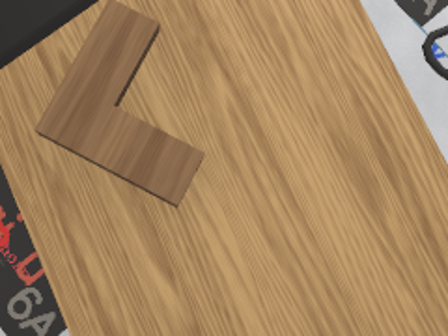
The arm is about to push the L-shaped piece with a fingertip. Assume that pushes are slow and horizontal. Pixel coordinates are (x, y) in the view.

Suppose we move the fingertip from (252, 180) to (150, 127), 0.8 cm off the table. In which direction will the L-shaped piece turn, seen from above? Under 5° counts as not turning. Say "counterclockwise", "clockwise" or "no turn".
no turn

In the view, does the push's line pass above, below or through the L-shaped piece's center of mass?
Through it

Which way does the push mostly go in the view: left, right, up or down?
left
